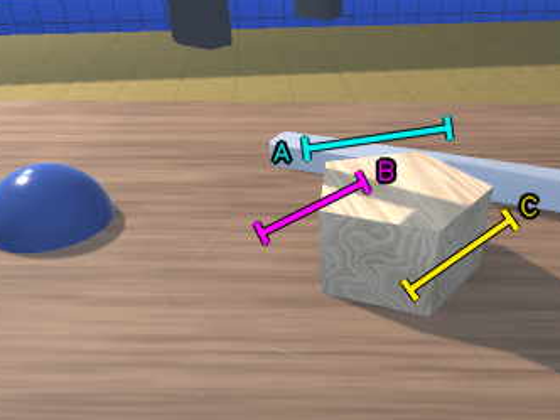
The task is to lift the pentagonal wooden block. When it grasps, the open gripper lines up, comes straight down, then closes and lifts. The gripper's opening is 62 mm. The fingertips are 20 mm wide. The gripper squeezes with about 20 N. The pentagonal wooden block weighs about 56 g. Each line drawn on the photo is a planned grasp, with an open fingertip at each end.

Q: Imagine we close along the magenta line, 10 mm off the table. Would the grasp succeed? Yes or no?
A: No
